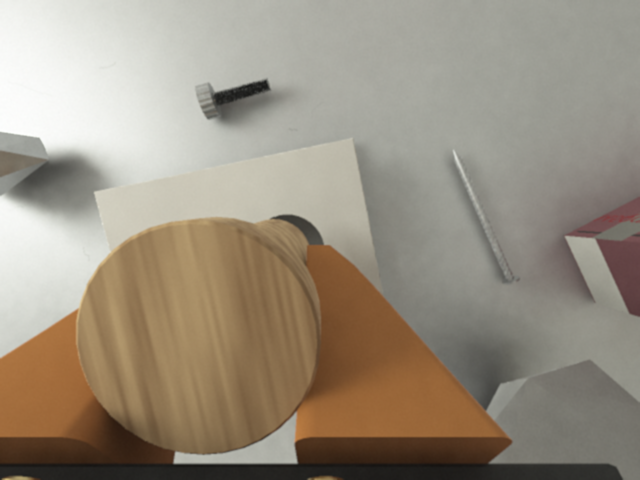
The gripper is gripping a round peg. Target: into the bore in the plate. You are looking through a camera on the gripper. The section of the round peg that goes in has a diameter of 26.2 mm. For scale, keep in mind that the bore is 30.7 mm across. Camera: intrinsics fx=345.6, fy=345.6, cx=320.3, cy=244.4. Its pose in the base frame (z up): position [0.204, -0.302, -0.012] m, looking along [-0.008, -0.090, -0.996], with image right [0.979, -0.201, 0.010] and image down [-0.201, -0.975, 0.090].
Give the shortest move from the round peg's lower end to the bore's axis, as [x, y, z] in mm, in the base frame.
[2.8, -1.3, 0.0]
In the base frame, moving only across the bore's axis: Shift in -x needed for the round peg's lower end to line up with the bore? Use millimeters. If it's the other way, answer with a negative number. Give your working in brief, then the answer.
Move right ≈ 3.0 mm, along [0.98, -0.20, 0.00]
Move down in the image ≈ 0.7 mm, along [-0.20, -0.98, 0.00]
x: 3.0 × 0.98 + 0.7 × -0.2 = 2.8 mm
Answer: -2.8
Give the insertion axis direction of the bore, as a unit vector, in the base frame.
[0.00, 0.00, -1.00]
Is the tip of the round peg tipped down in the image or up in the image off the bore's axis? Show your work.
Tip at [274, 255]
50 mm back along its center line: [243, 291]
If it were straight, that would be at [245, 284]
The difference has a component of 7.0 px down in the image
At about 4.64 px/mm, that's 7.0 / 4.64 = 1.5 mm
Its tail end leans asin(1.5 / 50) = 2° that way, so its tip points up in the image
Answer: up
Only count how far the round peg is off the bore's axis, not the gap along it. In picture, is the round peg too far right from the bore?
No
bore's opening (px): [287, 252]
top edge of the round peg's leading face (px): [274, 224]
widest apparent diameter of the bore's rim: 75 px
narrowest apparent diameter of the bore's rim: 74 px
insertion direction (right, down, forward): [-0.01, -0.09, 1.00]
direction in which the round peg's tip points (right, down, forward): [0.00, -0.12, 0.99]
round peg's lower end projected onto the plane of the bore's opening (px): [279, 250]
